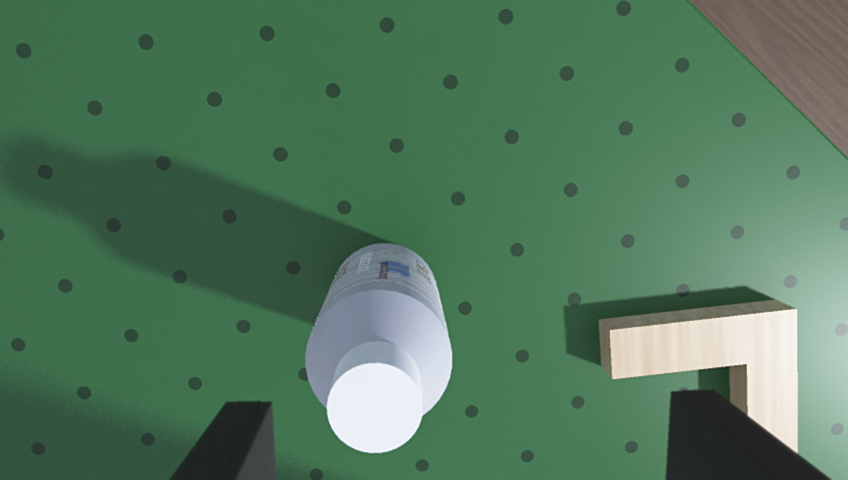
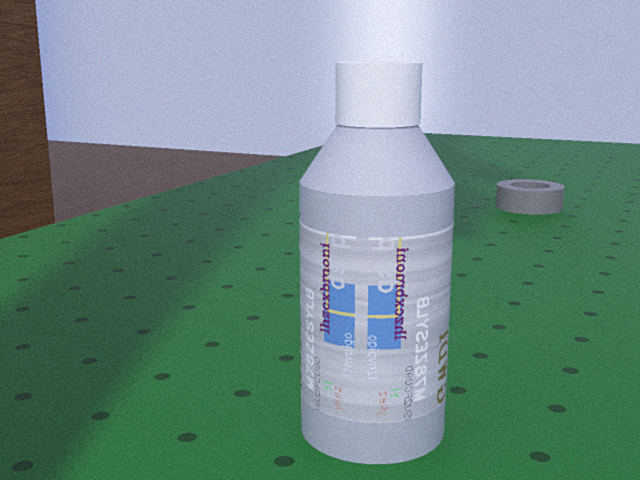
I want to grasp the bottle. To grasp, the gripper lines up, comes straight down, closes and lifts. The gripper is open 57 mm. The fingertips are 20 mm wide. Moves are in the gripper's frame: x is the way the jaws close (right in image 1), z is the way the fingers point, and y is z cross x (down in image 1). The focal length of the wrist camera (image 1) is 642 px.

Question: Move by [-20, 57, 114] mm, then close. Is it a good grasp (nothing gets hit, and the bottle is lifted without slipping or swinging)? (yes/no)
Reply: no

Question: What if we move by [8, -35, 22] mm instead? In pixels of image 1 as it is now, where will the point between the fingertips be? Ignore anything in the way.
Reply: [503, 204]

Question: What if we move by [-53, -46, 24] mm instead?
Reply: [142, 140]

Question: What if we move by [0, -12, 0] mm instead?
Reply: [473, 383]

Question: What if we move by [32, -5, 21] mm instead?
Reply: [641, 369]

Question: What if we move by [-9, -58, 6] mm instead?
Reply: [406, 51]

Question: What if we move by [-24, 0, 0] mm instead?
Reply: [306, 463]

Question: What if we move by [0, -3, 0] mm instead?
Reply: [471, 441]

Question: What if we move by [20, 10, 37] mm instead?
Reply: [549, 410]
